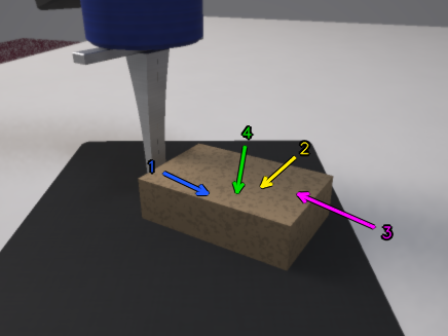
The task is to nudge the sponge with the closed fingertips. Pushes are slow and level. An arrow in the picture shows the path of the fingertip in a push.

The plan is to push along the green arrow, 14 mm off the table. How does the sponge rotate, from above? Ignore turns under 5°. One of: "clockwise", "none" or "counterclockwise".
none
